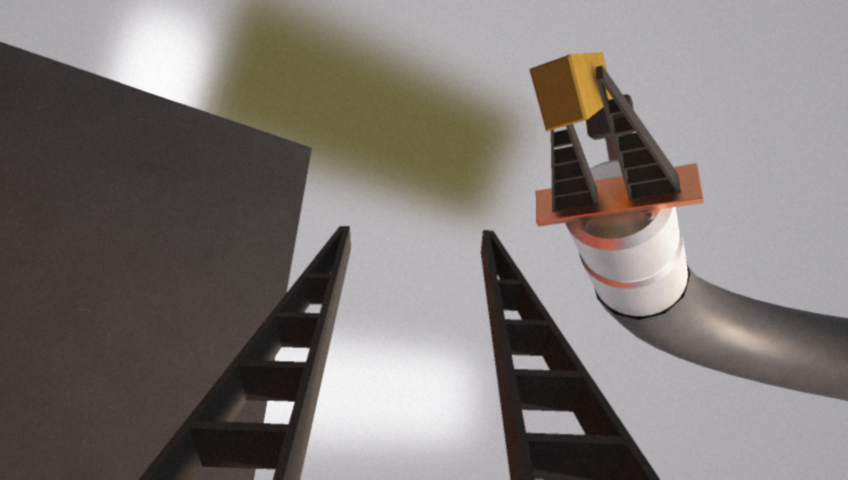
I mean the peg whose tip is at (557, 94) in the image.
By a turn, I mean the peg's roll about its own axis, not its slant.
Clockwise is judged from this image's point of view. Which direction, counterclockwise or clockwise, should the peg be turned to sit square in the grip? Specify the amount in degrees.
4° clockwise
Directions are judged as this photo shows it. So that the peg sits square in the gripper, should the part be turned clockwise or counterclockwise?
Clockwise
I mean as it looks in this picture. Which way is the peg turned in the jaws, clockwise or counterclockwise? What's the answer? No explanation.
Counterclockwise
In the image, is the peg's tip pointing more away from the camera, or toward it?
Toward
